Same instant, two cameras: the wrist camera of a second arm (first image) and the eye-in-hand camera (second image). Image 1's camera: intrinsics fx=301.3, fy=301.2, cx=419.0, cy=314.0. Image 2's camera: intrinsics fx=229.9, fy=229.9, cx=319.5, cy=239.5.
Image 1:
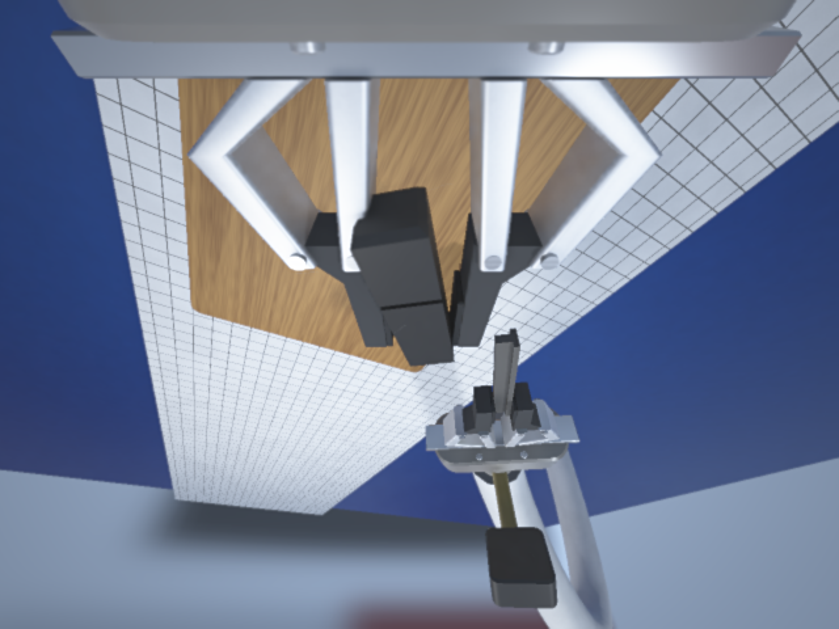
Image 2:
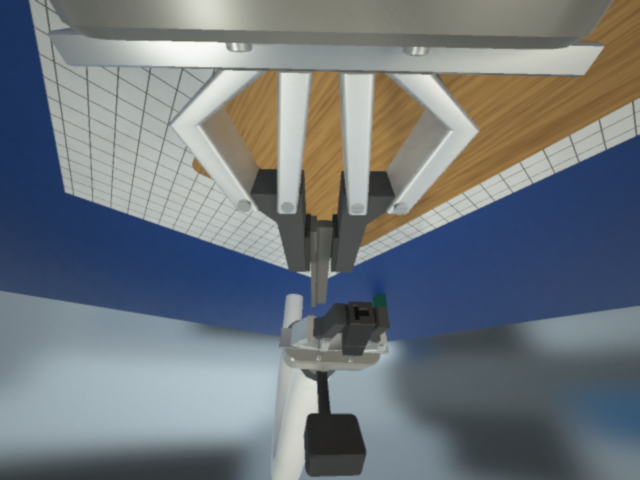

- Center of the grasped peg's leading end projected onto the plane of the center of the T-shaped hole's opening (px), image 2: (318, 306)
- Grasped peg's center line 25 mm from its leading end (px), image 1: (504, 366)
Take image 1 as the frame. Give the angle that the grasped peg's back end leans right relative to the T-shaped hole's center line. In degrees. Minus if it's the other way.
-0.2
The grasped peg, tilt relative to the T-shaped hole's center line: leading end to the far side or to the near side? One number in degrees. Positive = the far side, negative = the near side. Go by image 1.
5.8
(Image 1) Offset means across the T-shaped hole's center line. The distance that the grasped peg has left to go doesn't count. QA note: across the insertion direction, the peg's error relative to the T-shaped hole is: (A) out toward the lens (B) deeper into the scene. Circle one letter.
B
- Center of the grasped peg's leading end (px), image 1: (506, 338)
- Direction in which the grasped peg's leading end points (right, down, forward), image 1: [-0.17, -0.62, -0.77]
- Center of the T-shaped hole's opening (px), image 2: (361, 312)
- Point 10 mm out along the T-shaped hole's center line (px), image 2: (363, 305)
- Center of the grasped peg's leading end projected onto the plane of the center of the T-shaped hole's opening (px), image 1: (507, 327)
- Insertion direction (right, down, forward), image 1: [-0.18, -0.54, -0.82]
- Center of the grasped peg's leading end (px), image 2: (318, 300)
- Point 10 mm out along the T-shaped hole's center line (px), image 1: (434, 355)
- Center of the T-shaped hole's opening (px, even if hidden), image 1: (431, 344)
